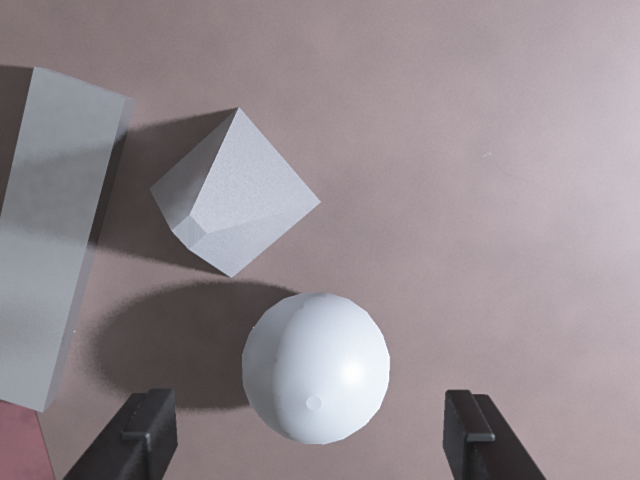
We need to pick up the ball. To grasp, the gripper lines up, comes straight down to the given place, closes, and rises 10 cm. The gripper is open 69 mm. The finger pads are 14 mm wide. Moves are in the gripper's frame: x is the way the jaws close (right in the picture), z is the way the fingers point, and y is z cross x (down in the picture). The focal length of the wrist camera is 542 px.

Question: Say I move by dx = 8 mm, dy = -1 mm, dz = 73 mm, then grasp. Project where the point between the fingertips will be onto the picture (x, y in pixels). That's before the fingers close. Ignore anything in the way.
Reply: [335, 315]

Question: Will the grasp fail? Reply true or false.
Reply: true
